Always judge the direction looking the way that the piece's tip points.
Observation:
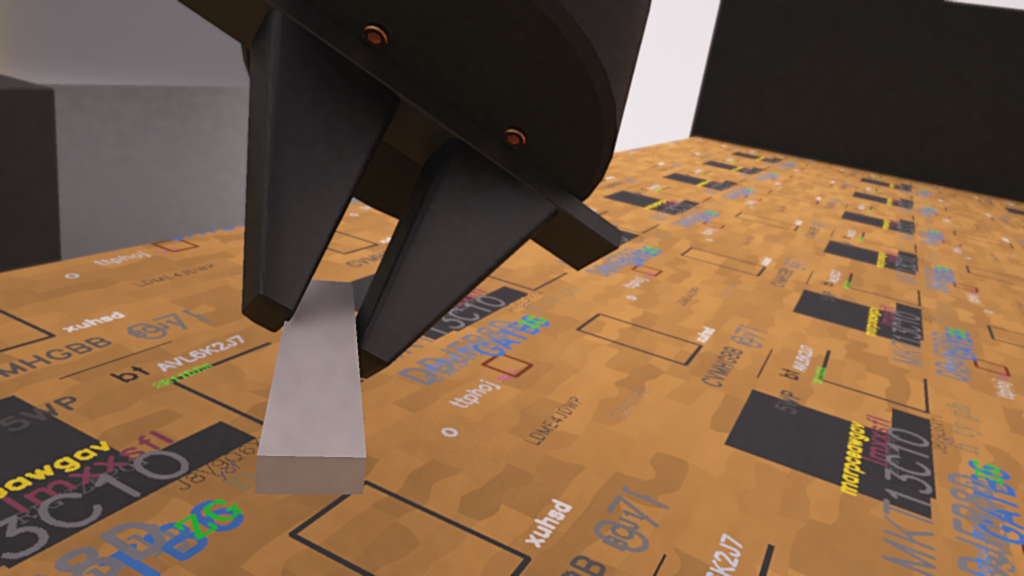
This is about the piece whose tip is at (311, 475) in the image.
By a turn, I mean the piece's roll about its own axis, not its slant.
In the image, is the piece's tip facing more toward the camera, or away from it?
toward
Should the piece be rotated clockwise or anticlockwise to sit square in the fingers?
anticlockwise
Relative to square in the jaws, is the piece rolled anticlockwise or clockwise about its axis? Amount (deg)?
clockwise, 28 degrees
